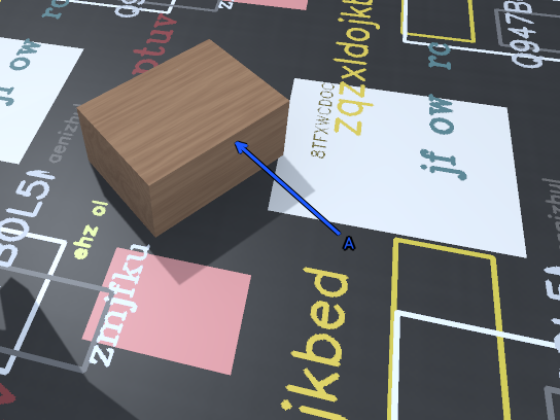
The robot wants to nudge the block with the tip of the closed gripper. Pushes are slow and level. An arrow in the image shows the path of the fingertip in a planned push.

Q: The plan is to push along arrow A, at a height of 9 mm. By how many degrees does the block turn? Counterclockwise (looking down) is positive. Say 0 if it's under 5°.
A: 20
